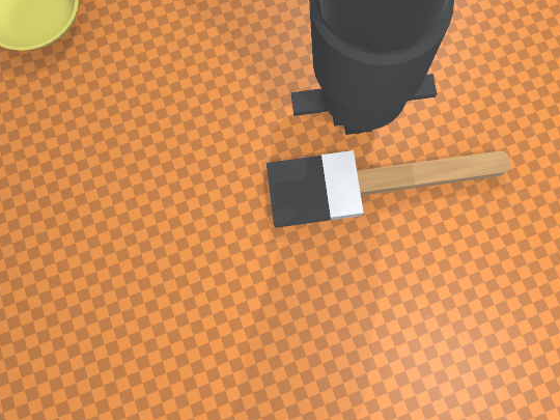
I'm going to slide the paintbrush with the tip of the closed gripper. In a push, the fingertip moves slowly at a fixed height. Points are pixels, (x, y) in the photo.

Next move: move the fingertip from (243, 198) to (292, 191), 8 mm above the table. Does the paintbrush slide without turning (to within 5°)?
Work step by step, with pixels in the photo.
In the photo, it goes mostly right.
The center of mass is at (361, 182).
The push's line passes through the center of mass.
Pushing right, through the center of mass, slides it with almost no turn.
Answer: Yes
